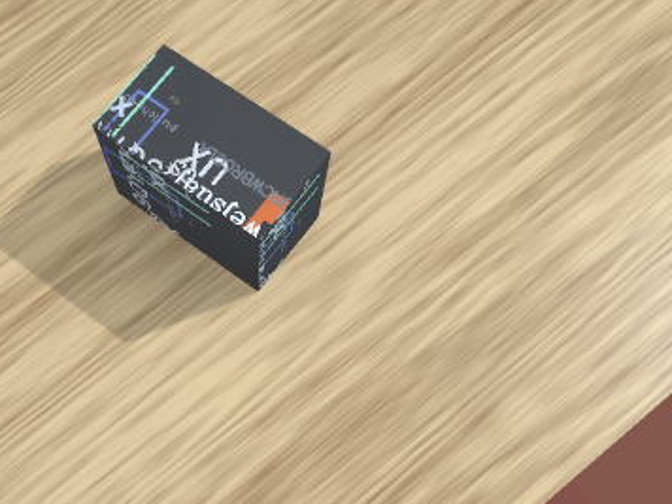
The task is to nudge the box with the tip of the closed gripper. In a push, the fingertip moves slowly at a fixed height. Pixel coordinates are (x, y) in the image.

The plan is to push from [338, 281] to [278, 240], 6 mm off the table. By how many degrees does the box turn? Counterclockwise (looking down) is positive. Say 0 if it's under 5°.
0
